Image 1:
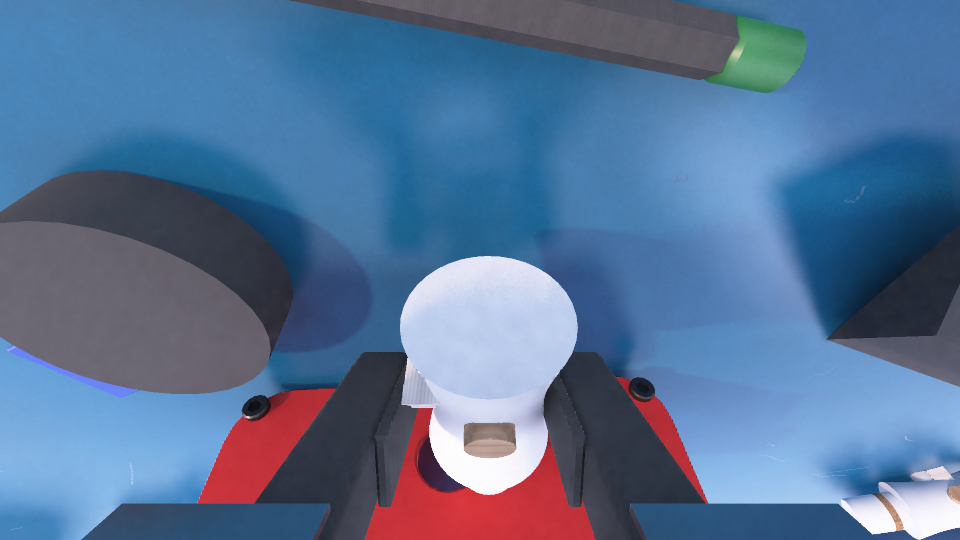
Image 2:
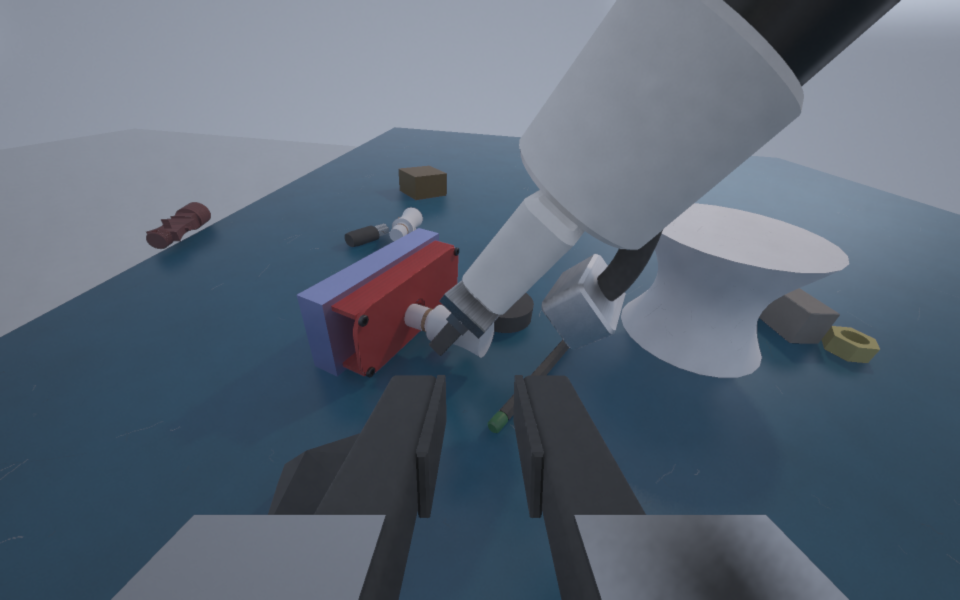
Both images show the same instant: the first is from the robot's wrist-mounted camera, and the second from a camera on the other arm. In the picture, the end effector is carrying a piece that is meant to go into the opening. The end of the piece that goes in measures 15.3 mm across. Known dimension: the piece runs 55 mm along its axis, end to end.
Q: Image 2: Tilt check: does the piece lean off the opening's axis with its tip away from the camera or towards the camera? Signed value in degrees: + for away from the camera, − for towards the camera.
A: +1

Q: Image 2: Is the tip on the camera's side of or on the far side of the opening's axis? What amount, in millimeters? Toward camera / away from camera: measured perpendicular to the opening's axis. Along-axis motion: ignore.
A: camera's side, 8 mm

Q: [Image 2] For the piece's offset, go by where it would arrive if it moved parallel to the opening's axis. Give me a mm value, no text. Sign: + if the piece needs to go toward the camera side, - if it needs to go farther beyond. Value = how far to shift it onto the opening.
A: -8

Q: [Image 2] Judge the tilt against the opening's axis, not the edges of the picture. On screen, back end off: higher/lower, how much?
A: Higher, 2°

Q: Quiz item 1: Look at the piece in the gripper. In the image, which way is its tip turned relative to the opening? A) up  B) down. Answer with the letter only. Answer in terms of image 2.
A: B

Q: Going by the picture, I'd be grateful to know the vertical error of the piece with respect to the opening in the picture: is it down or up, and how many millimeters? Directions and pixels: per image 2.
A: Down, 5 mm
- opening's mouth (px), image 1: (450,453)
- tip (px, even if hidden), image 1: (488,459)
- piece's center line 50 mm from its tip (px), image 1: (488,336)
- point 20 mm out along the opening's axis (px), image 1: (444,414)
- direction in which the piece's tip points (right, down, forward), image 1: [0.02, 0.70, 0.71]
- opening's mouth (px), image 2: (418,310)
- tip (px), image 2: (411,314)
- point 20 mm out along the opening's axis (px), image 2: (443,319)
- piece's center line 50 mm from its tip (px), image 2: (479,336)
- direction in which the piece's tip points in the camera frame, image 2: [-0.90, -0.25, 0.35]
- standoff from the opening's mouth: 1 mm
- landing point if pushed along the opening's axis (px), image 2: (410,314)
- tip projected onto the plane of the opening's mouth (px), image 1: (488,460)
